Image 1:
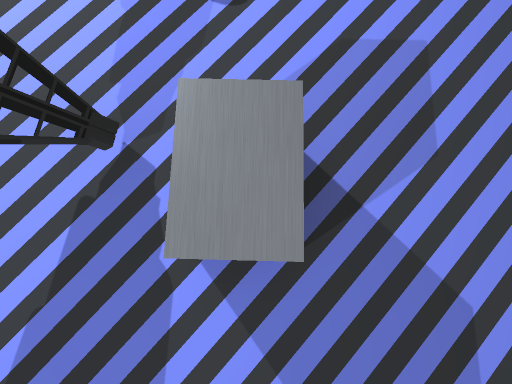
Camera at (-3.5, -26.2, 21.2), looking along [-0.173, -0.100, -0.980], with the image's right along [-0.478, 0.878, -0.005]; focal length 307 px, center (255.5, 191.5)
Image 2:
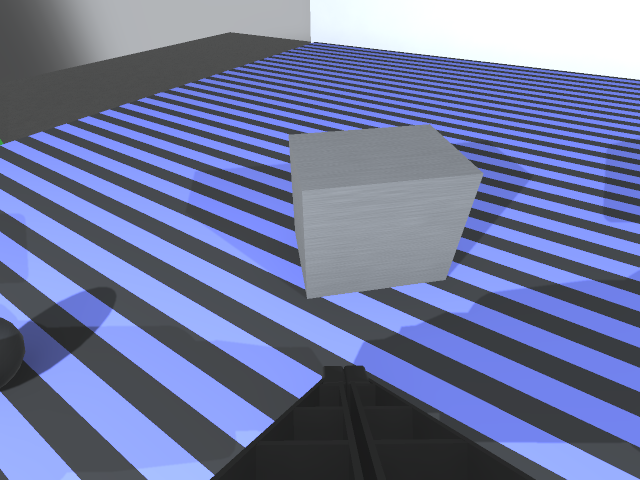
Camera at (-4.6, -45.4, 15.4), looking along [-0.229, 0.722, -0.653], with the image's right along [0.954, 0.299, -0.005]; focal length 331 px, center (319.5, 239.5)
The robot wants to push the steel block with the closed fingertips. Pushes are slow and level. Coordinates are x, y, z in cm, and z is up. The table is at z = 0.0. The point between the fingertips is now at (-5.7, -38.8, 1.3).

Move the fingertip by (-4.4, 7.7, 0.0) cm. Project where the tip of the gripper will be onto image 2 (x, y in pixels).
(306, 250)

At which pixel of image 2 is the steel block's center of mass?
(369, 209)

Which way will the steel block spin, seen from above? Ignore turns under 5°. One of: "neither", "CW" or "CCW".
CW
